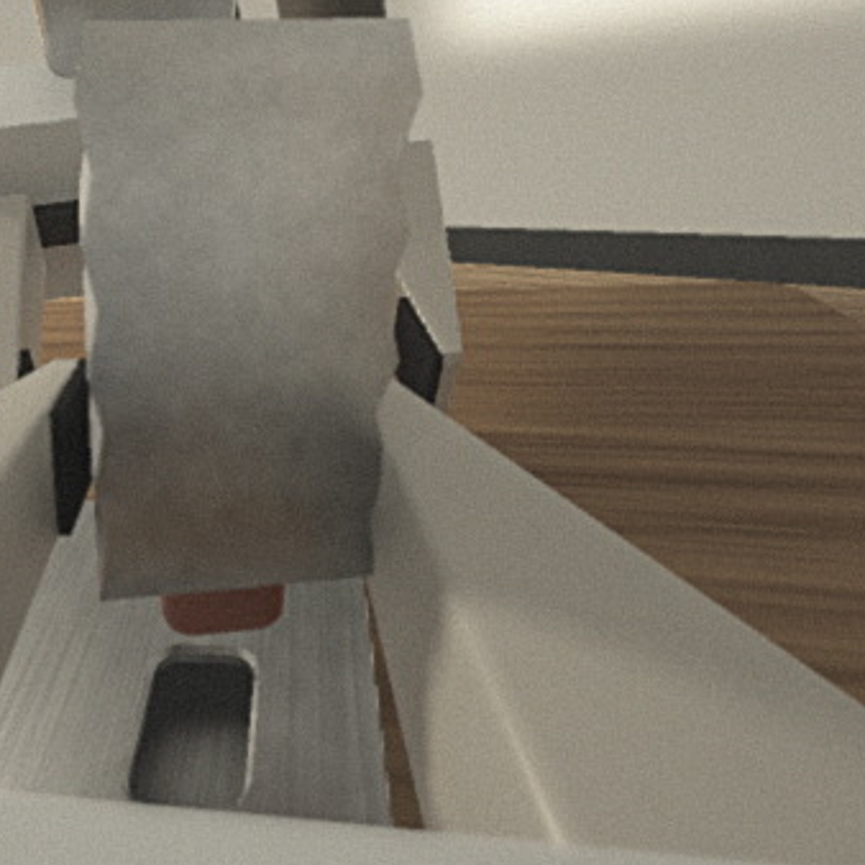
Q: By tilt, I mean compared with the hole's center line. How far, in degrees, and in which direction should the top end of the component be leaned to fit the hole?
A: 6° to the left
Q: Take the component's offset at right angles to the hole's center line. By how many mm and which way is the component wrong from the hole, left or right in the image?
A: 4.9 mm right
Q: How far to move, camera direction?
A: 1.2 mm away from the camera.
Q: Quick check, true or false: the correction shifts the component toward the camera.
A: False
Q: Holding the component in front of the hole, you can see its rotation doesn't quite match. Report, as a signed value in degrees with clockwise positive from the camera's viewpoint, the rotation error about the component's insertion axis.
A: -17 degrees
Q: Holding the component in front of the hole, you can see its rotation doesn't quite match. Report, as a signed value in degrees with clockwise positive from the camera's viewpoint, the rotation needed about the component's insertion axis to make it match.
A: +17 degrees
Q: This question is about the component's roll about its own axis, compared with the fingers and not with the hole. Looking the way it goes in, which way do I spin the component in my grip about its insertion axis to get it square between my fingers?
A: Clockwise
